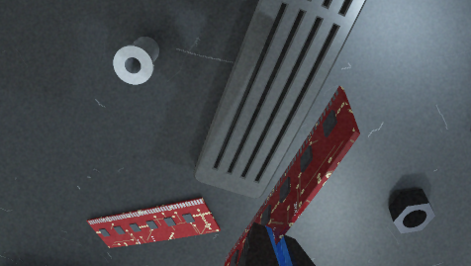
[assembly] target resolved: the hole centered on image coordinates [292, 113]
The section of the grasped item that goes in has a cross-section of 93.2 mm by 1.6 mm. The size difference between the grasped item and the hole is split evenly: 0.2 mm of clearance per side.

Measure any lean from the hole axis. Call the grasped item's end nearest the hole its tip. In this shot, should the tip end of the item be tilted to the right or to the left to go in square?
It should be tilted to the left.
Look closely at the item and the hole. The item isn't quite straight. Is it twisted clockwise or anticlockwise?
clockwise
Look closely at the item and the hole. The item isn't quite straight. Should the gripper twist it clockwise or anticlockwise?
anticlockwise
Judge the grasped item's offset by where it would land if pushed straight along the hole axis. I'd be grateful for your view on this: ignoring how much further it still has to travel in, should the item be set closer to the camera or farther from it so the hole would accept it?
closer
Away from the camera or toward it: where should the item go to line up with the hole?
Toward it
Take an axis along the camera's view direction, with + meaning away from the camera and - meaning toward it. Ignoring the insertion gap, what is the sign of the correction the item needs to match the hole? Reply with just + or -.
-
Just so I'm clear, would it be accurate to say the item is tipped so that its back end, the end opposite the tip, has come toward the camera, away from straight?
Yes
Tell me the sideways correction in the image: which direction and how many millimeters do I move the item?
Right, 9.8 mm
